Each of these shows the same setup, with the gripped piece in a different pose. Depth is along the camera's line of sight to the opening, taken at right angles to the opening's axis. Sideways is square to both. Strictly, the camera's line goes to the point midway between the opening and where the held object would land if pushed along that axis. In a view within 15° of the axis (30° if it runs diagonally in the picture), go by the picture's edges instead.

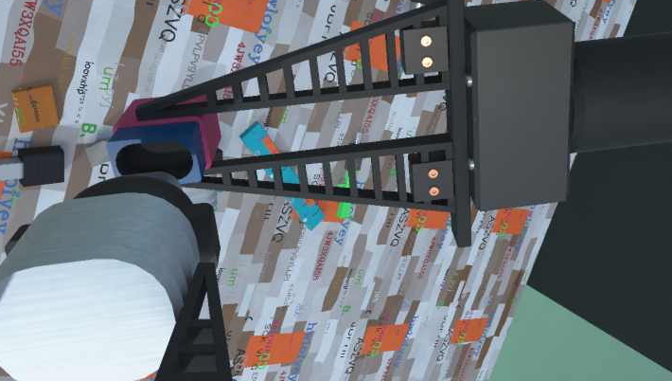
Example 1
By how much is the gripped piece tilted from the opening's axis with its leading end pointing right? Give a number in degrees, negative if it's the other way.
-1

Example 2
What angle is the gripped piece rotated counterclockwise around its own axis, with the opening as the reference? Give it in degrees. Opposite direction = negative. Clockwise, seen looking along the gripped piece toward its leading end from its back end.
-1

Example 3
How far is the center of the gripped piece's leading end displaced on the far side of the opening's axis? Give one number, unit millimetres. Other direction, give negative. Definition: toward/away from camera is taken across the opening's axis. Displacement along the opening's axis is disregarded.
2
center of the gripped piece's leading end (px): [143, 192]
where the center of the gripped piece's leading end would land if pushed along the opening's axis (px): [155, 168]
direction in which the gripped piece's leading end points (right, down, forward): [-0.15, -0.36, 0.92]
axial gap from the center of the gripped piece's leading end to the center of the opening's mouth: 18 mm

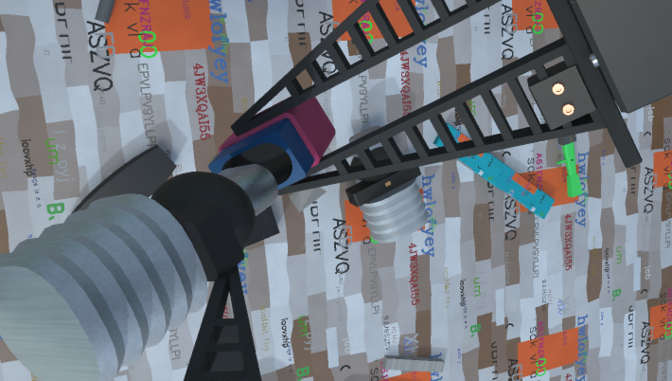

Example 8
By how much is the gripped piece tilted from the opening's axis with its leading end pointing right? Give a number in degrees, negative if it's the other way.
15

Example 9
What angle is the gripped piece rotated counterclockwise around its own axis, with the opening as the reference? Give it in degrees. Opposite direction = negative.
-8

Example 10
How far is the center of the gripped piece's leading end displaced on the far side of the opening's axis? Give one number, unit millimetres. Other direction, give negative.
-2
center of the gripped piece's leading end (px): [249, 185]
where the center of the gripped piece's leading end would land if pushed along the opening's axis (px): [262, 168]
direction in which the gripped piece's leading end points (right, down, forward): [0.50, -0.41, 0.77]
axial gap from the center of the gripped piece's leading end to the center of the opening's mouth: 13 mm

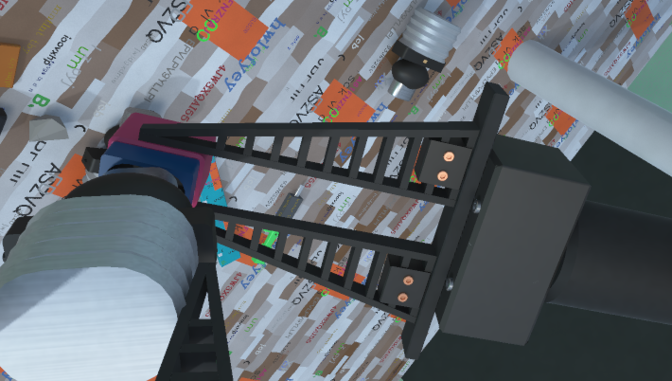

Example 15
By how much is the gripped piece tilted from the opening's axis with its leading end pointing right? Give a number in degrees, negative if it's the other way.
-6

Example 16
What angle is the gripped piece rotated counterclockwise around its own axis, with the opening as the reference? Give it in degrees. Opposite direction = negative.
14

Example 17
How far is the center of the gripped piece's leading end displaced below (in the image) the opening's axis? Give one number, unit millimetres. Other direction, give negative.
-2
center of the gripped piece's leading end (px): [138, 186]
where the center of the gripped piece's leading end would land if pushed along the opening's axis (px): [139, 184]
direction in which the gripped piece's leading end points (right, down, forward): [-0.17, -0.40, 0.90]
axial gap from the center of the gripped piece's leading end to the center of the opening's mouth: 1 mm

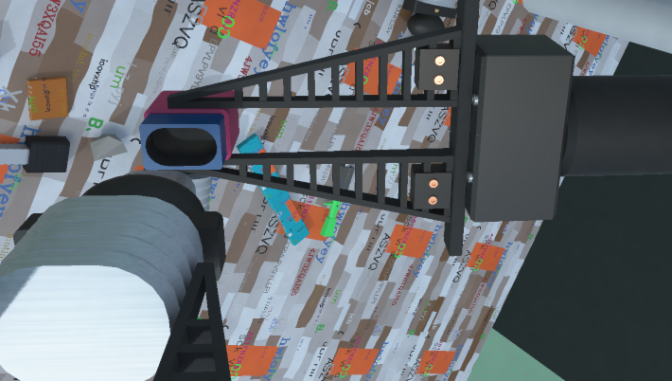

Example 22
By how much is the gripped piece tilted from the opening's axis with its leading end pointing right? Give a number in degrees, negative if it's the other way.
0

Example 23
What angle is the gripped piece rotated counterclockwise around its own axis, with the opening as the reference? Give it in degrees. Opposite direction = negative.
0

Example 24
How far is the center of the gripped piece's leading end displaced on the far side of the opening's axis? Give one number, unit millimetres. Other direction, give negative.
0
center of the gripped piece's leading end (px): [157, 189]
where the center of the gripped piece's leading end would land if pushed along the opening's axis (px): [181, 147]
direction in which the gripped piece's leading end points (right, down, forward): [-0.07, -0.38, 0.92]
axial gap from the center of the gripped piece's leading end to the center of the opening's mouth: 39 mm

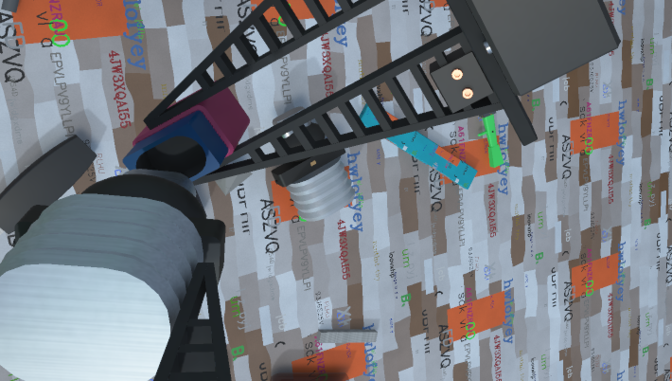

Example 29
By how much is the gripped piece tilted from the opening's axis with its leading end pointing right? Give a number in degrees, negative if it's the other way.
-3

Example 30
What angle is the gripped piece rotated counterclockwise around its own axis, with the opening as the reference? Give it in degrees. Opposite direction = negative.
-37

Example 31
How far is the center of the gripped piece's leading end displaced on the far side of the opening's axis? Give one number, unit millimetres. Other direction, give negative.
3
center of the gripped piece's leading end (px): [157, 189]
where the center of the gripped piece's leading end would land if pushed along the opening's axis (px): [170, 170]
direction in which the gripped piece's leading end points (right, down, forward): [-0.07, -0.38, 0.92]
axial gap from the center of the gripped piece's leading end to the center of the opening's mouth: 13 mm

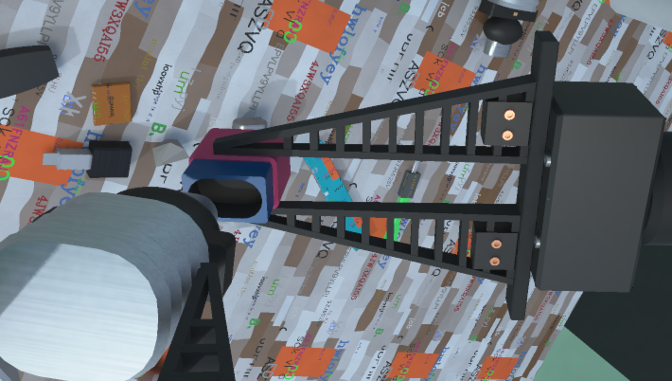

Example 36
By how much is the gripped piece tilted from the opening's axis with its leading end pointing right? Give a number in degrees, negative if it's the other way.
6

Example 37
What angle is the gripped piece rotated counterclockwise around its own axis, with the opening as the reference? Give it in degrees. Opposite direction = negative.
-6
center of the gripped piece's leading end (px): [181, 211]
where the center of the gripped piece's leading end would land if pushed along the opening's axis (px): [195, 190]
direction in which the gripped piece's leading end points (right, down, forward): [0.04, -0.23, 0.97]
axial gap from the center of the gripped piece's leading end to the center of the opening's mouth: 15 mm

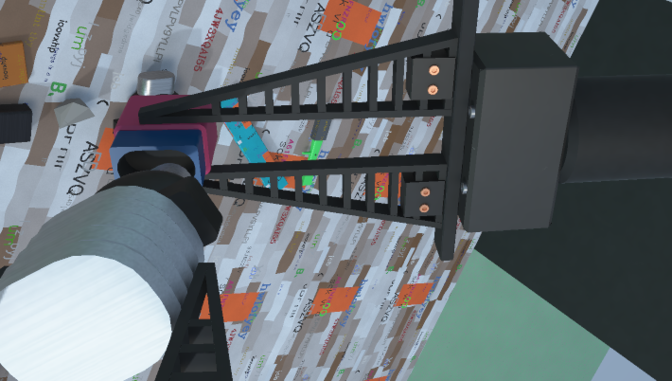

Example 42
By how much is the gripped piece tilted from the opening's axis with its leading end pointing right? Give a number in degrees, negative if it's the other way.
5

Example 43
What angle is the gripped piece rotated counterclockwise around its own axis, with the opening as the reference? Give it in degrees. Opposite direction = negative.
29

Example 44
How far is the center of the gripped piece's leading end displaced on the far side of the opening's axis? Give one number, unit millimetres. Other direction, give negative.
-4
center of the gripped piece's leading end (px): [157, 189]
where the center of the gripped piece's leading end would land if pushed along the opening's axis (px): [166, 162]
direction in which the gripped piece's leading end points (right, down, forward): [-0.07, -0.38, 0.92]
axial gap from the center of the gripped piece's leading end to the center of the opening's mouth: 17 mm
